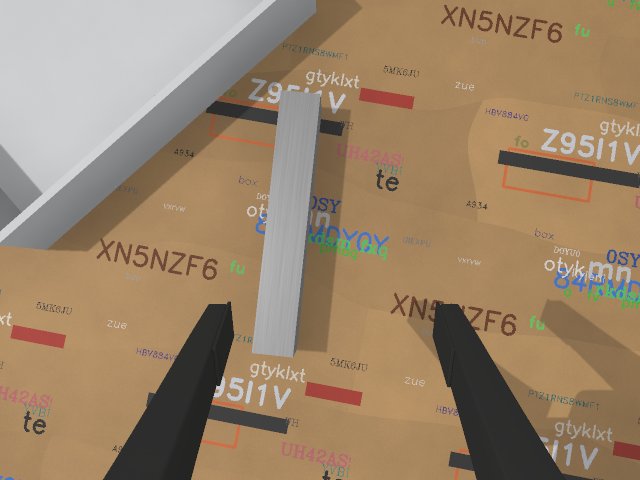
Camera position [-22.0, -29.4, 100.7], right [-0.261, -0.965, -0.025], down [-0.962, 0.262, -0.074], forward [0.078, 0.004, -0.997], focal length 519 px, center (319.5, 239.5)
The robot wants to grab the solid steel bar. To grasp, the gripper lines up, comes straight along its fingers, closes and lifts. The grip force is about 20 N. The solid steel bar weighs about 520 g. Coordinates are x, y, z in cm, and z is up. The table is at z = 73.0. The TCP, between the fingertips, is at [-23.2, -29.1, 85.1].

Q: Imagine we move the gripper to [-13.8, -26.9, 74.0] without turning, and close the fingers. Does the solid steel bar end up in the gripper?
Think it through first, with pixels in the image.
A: Open fingertips: [188, 139] and [302, 138]
Their height above the table: 1.0 cm
Way in: a finger hits the solid steel bar at [300, 161].
Answer: No.
